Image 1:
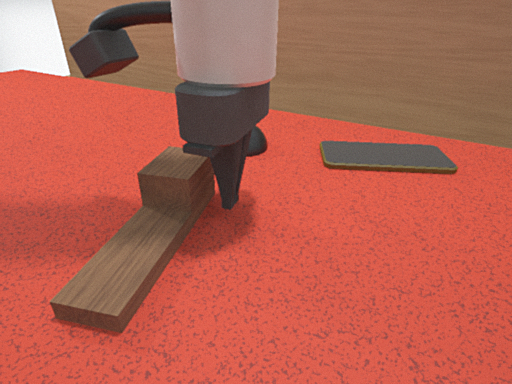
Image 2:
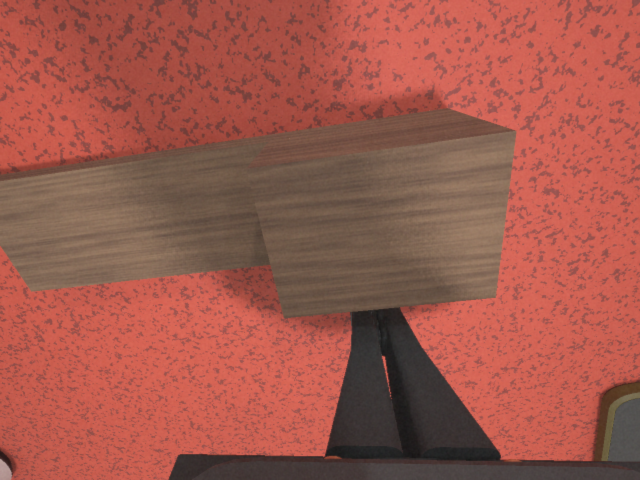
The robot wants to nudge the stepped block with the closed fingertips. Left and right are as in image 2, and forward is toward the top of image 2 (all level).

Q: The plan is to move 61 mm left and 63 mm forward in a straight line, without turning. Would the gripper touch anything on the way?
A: Yes.
